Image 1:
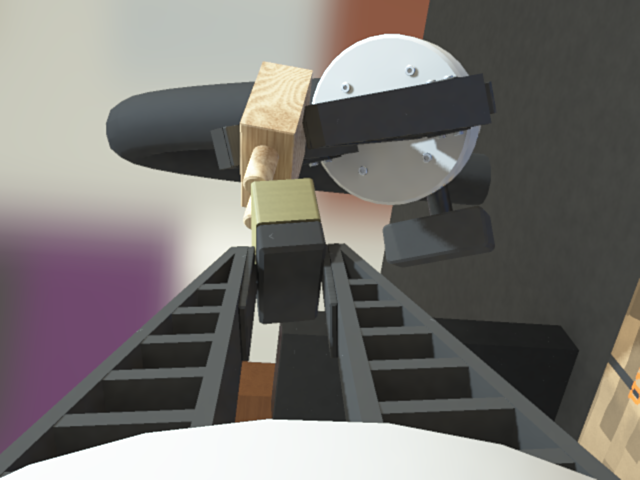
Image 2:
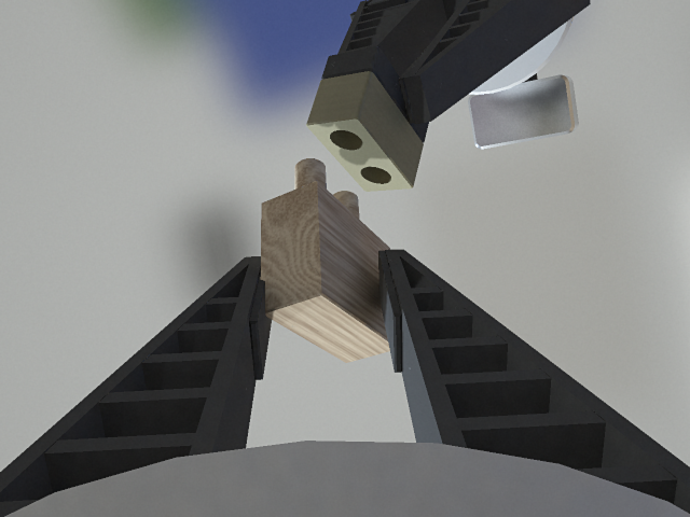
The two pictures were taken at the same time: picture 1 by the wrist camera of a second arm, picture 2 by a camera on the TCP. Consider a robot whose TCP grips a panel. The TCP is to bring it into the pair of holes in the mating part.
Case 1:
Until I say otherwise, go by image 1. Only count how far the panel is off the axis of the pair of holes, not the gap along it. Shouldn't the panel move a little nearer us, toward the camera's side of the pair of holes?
Yes
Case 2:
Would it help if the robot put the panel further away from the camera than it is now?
No
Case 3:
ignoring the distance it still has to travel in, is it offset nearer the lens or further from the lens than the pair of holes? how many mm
further from the lens, 3 mm
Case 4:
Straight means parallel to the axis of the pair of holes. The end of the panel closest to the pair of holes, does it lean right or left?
It leans left.
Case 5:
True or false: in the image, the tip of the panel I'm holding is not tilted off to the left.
False
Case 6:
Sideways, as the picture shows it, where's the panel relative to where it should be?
Too far left
